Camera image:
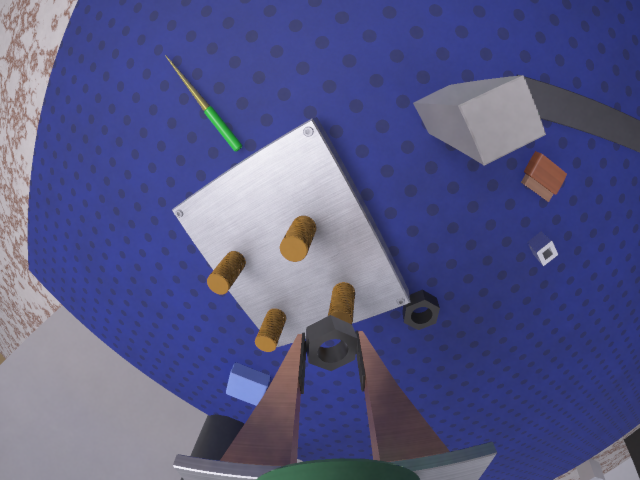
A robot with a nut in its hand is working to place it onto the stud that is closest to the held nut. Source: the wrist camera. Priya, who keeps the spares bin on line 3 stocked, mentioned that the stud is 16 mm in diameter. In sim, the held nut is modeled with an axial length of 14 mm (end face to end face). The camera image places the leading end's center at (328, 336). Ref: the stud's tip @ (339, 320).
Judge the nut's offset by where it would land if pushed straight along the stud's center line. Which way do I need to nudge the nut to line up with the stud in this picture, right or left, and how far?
Right, 5 mm

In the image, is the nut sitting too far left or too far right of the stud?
Left

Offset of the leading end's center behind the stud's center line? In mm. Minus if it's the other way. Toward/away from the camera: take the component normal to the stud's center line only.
-1

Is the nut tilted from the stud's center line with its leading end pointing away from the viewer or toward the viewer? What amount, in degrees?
away, 8 degrees

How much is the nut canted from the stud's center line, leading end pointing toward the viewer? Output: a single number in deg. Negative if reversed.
-8

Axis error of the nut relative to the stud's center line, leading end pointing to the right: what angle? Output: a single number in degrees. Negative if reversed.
-16
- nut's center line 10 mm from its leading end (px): (331, 347)
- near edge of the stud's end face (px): (341, 311)
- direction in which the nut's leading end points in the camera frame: [-0.15, -0.33, 0.93]
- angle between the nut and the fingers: 9 degrees
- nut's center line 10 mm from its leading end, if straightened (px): (326, 348)
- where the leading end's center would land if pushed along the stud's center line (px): (331, 318)
